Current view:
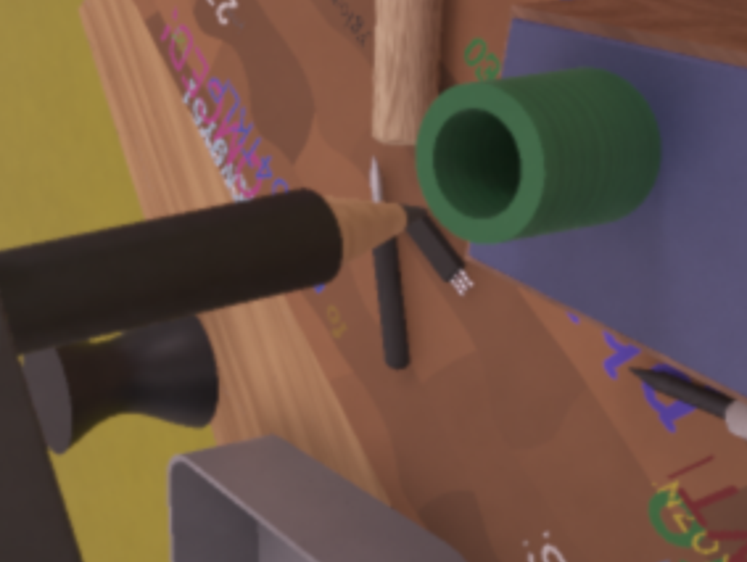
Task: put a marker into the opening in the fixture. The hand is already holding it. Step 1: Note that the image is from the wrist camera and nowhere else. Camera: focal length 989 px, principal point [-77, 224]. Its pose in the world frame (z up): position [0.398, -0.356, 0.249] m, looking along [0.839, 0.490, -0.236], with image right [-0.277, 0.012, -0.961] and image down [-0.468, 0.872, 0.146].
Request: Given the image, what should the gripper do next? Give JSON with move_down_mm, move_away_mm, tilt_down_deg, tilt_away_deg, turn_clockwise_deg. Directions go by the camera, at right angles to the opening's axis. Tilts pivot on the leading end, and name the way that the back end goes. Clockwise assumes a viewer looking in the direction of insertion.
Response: {"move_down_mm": -7.5, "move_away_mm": 13.5, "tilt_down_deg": -2, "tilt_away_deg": -1, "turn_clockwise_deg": 0}

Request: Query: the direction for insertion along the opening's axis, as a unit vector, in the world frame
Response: [0.00, 0.00, -1.00]

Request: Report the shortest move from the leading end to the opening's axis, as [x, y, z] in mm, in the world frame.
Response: [15.4, 1.1, 0.0]

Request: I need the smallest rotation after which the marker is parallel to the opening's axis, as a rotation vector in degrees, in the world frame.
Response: [2, 1, 0]
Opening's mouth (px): [474, 164]
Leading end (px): [423, 211]
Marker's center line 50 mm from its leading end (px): [180, 265]
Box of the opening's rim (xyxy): [433, 108, 521, 219]
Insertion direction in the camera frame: [0.96, -0.15, 0.24]
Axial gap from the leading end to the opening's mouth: 26 mm
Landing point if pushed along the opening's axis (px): [536, 192]
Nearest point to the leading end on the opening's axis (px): [368, 181]
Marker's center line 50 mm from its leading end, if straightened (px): [180, 252]
